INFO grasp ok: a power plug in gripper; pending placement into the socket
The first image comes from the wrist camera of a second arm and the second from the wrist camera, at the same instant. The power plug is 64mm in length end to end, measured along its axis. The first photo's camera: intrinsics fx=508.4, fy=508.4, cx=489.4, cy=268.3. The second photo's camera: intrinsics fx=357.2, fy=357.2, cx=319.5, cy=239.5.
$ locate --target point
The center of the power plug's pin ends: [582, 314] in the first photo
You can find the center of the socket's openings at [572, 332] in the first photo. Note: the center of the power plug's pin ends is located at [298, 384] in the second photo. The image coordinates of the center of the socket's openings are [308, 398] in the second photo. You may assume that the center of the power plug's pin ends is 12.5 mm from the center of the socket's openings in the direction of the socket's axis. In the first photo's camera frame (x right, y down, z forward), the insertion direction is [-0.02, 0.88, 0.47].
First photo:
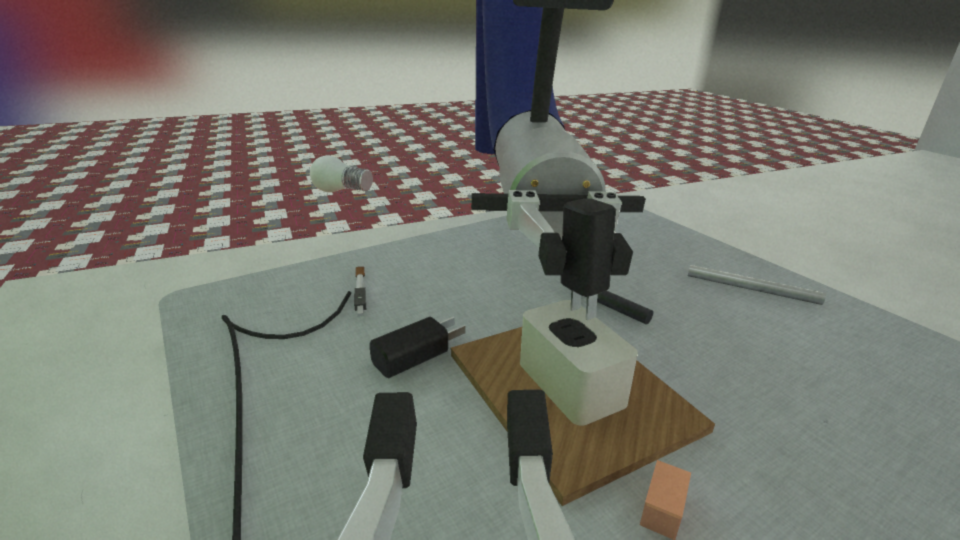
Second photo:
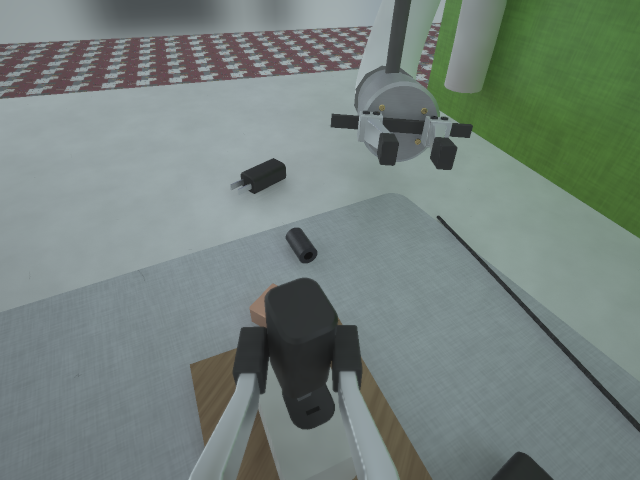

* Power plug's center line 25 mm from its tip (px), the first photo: [585, 273]
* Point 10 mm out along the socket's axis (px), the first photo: [574, 317]
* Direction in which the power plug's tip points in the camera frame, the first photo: [0.02, 0.91, 0.40]
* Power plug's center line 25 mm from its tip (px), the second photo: [298, 359]
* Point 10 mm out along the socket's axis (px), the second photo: [308, 388]
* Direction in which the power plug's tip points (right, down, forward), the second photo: [-0.06, 0.70, 0.71]
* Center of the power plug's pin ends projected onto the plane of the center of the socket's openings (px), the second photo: [298, 397]
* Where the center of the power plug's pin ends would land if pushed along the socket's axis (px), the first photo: [580, 332]
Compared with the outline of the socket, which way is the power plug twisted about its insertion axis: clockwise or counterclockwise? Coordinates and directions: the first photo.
It's twisted counterclockwise.
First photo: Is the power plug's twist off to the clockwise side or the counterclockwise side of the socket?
counterclockwise
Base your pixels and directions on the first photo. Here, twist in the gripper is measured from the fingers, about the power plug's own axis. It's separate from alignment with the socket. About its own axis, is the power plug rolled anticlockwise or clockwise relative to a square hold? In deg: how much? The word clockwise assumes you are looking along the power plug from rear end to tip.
Anticlockwise, 26 deg
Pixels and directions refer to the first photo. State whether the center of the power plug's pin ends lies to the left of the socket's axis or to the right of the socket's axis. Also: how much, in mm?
Right, 4.5 mm
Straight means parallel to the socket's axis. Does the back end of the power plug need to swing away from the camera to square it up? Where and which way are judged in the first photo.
No
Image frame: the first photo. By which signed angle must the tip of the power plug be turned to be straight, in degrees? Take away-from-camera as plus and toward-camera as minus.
+4°
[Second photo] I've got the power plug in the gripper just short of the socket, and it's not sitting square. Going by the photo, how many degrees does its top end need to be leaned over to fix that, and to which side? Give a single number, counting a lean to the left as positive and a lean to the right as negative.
2°
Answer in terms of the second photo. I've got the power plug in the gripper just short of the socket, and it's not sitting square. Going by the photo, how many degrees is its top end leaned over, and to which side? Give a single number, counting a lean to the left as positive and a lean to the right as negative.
-2°
